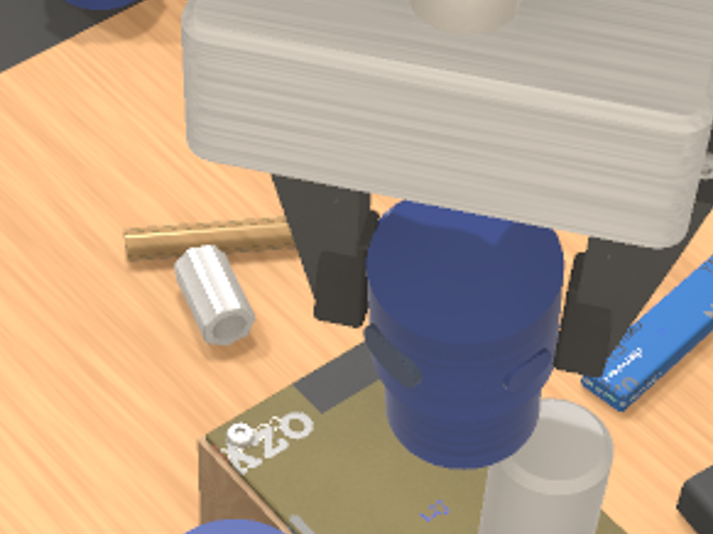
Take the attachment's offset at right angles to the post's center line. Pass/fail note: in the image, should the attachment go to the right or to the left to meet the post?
To the right
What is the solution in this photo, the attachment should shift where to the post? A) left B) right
B
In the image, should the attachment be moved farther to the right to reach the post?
Yes
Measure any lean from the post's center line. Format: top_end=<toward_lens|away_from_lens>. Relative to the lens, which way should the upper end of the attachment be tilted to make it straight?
top_end=away_from_lens
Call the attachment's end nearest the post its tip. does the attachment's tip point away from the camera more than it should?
yes
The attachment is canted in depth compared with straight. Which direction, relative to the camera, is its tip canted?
Away from the camera
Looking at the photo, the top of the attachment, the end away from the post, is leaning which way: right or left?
left
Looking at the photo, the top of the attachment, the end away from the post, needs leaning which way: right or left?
right
